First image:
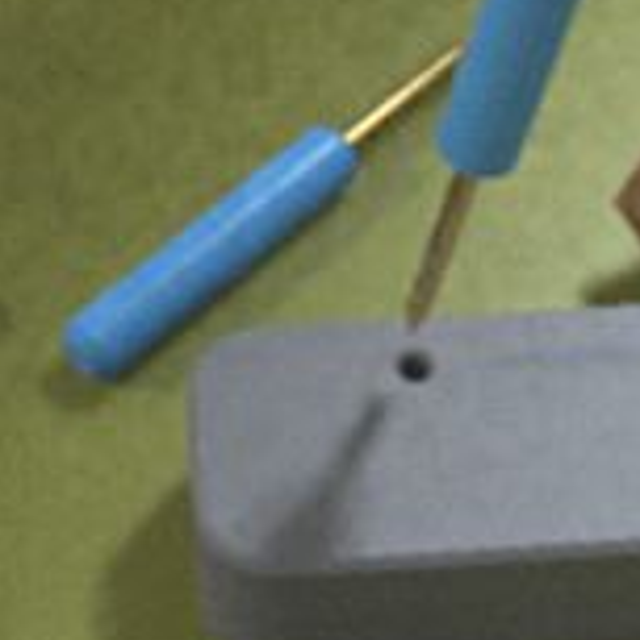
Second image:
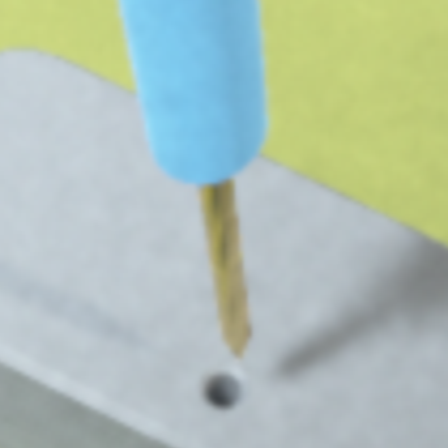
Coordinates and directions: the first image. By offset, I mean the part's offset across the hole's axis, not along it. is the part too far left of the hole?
yes
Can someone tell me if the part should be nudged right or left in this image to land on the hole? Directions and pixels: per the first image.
It should be nudged right.
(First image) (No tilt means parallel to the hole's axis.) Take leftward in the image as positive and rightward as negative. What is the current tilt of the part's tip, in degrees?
10°
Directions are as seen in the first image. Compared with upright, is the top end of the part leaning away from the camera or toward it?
away
